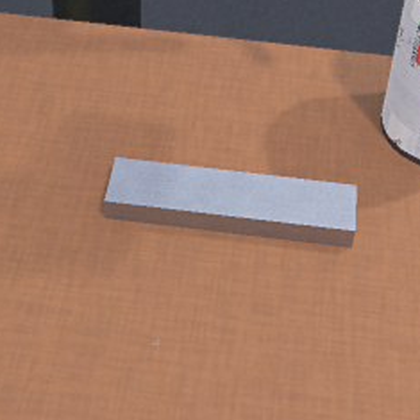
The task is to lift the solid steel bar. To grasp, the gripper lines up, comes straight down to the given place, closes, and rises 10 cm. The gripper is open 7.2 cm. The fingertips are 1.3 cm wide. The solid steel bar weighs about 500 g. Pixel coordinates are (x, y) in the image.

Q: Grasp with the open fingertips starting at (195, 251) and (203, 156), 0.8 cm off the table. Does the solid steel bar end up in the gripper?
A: Yes
